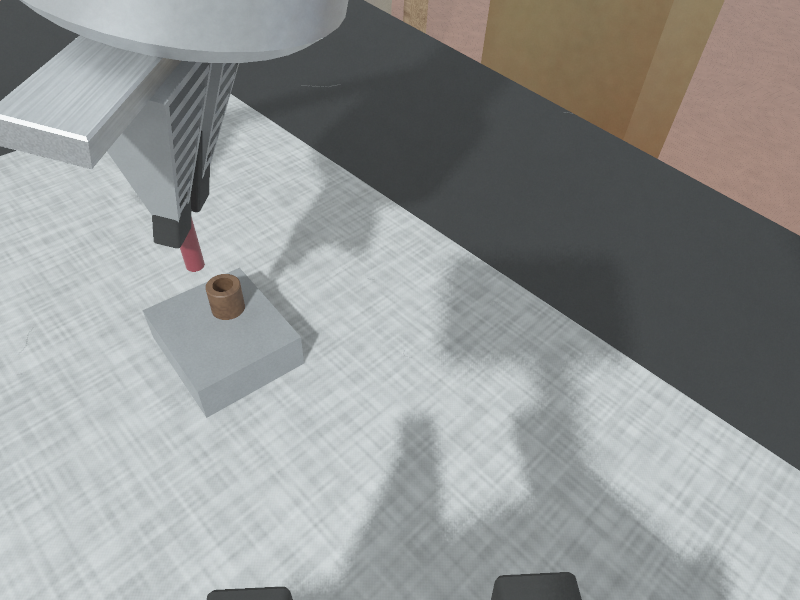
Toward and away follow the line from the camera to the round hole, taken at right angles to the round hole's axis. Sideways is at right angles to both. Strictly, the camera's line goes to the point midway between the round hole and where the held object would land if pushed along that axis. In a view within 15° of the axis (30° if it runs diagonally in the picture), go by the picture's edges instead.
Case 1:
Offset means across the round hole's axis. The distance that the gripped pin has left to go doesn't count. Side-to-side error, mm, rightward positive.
-7.3 mm

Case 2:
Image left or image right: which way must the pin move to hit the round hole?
Image right

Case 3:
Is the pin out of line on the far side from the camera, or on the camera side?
On the camera side, 10.8 mm.

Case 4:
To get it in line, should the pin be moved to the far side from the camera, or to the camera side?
To the far side from the camera, 10.8 mm.

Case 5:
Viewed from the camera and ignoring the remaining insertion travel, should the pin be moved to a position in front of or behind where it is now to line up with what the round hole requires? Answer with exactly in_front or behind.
behind
